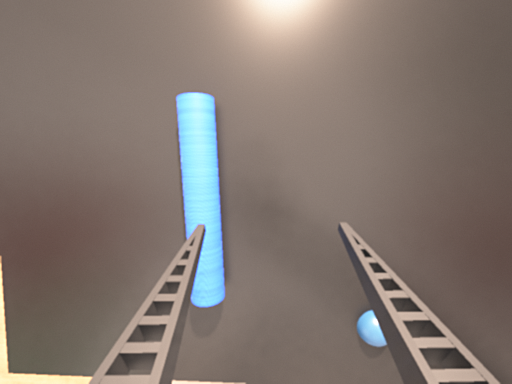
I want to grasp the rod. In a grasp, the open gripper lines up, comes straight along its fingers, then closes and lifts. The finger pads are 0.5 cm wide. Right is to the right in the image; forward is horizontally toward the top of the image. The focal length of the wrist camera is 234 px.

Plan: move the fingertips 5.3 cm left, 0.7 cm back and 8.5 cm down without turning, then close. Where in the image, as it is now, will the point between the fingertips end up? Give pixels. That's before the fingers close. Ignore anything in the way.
(203, 209)

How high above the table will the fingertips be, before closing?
2.8 cm

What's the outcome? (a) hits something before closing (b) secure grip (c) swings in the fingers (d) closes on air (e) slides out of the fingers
e
